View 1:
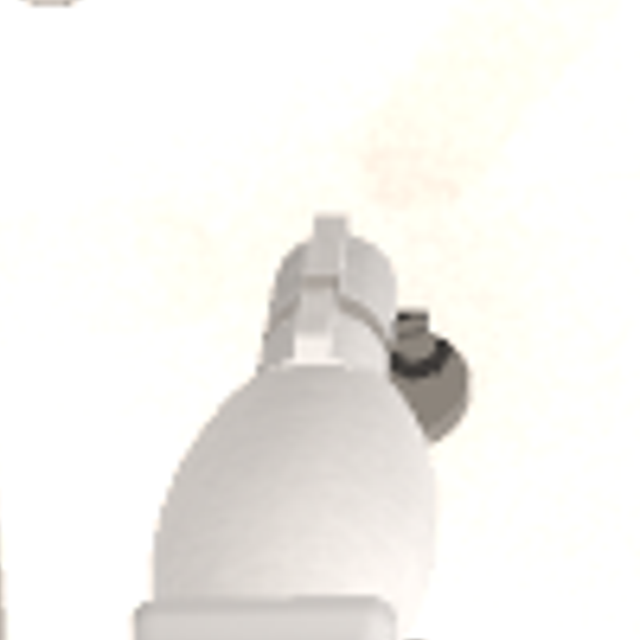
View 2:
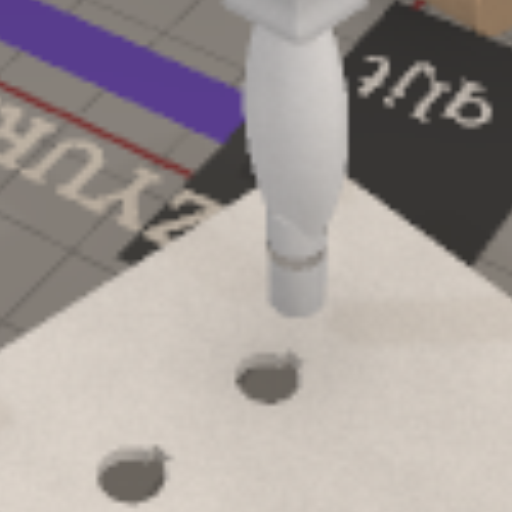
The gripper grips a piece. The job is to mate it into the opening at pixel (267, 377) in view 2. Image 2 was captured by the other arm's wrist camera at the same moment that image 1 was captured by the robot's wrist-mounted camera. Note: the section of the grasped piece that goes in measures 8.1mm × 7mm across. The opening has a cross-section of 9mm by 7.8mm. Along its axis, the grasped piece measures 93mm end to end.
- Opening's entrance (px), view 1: (403, 390)
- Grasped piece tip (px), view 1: (335, 288)
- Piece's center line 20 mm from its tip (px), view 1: (308, 455)
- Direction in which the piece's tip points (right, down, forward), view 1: [0.17, -0.59, 0.79]
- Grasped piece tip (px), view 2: (297, 299)
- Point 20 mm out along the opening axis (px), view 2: (278, 262)
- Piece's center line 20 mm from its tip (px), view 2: (296, 175)
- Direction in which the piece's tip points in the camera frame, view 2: [0.05, 0.81, 0.58]
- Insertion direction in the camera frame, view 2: [-0.03, 0.78, 0.62]
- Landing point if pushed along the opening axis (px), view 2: (294, 324)
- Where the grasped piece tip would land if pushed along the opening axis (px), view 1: (334, 256)
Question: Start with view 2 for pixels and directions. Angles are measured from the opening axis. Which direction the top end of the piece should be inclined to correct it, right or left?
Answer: It should be inclined to the right.
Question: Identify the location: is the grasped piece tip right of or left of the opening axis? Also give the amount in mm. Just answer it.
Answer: Right, 2.6 mm
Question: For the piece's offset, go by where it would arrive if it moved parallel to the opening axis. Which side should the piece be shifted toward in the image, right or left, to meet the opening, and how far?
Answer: Left, 2.6 mm
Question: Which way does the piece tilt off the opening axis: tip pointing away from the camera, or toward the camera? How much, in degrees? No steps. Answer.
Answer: Toward, 2°
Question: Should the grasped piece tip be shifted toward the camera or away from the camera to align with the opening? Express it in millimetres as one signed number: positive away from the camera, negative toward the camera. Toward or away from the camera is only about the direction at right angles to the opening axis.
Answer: -9.0
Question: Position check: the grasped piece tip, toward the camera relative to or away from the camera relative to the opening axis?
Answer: Away
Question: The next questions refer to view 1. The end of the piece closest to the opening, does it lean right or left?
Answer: It leans right.
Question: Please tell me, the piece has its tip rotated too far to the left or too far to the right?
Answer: Too far to the right.
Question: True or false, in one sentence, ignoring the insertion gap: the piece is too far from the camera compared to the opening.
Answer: False, it is not too far from the camera.
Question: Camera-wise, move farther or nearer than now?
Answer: Farther
